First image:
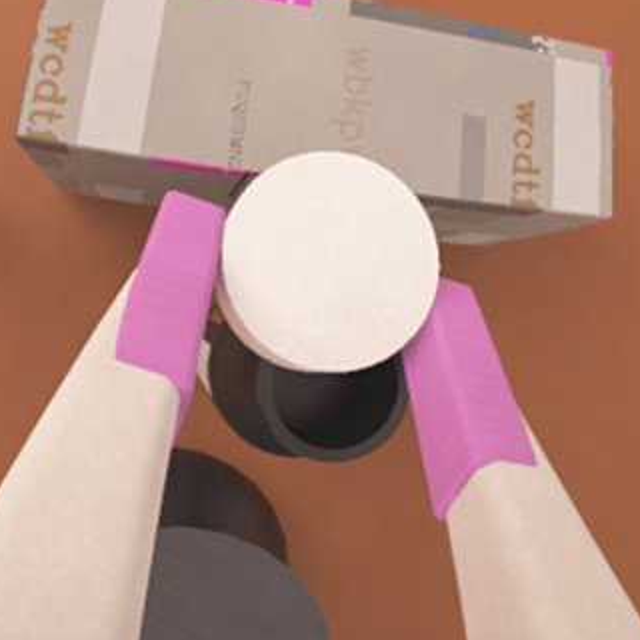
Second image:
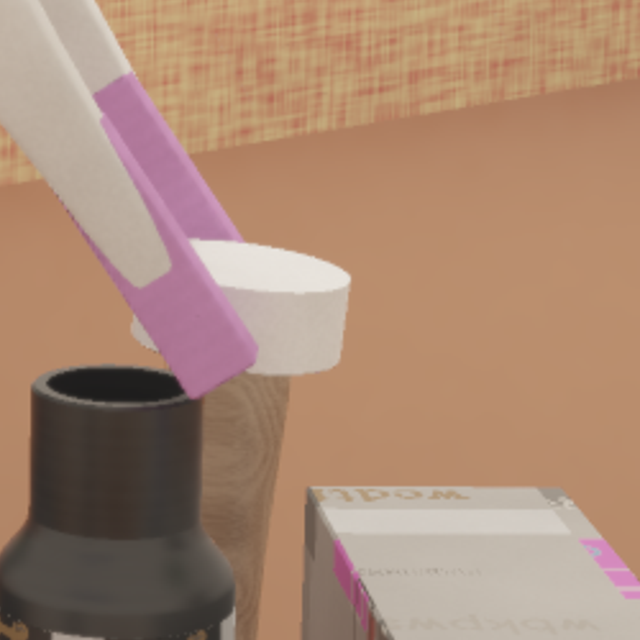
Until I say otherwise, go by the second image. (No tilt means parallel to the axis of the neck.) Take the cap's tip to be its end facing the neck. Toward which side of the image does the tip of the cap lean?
Left
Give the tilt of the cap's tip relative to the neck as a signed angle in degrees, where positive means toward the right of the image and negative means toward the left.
-5°
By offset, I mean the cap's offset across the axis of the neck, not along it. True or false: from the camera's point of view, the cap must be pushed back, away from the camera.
False
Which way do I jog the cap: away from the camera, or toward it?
toward
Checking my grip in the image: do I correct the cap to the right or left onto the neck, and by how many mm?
Left, 17 mm
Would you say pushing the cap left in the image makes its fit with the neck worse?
No
